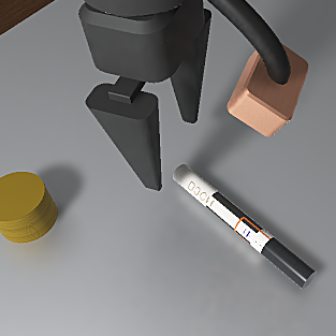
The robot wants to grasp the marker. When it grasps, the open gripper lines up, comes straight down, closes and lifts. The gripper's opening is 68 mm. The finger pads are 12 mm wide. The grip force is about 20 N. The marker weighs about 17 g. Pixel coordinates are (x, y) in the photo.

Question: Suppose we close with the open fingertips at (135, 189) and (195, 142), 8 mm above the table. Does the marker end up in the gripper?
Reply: No.
